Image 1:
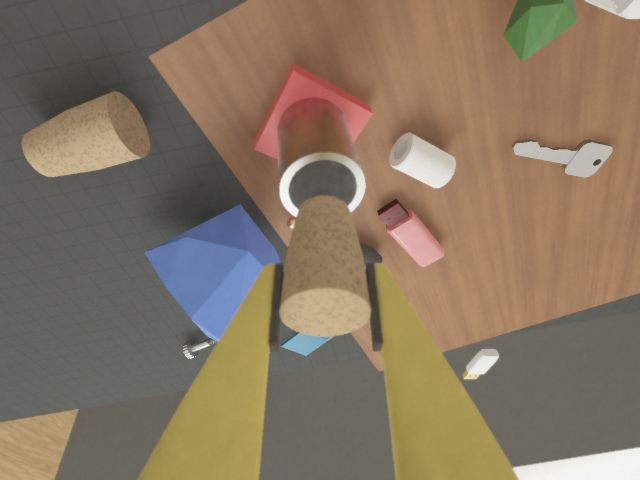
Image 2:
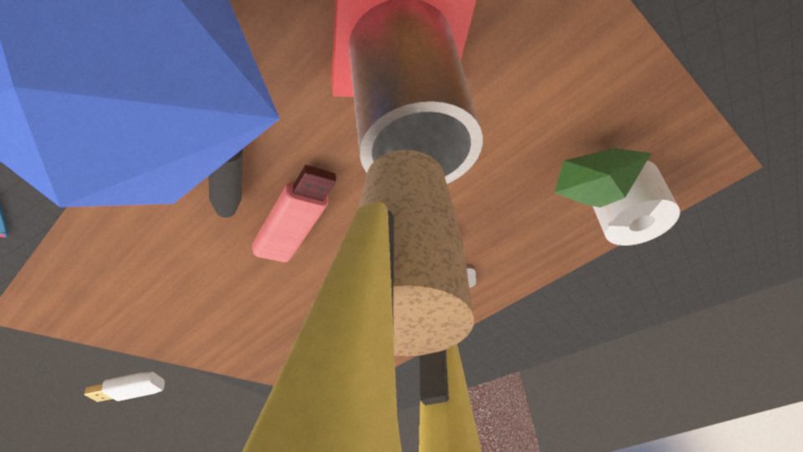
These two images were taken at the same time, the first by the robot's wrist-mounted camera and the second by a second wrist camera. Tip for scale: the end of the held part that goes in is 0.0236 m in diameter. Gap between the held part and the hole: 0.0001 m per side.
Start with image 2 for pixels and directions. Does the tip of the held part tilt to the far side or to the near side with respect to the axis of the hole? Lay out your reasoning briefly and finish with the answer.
If it were straight, the held part would be seen about 48° from end-on
It's seen about 45° from end-on
Its rear end leans 48 - 45 = 3° to the near side, so its tip points to the far side
Answer: Far side
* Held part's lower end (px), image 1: (323, 215)
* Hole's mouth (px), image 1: (322, 190)
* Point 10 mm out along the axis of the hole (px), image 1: (326, 208)
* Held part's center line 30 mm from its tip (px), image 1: (324, 289)
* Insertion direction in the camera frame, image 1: [-0.10, -0.70, 0.71]
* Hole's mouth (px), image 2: (421, 150)
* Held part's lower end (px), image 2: (405, 179)
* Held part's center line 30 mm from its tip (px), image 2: (406, 286)
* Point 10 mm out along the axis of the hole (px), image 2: (427, 181)
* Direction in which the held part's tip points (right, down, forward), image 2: [0.00, -0.76, 0.65]
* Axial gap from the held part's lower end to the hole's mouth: 7.4 mm
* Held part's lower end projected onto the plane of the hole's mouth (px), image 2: (401, 156)
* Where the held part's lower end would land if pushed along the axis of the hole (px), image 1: (321, 202)

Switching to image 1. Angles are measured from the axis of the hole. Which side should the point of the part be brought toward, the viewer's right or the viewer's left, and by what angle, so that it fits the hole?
The viewer's left, 6°
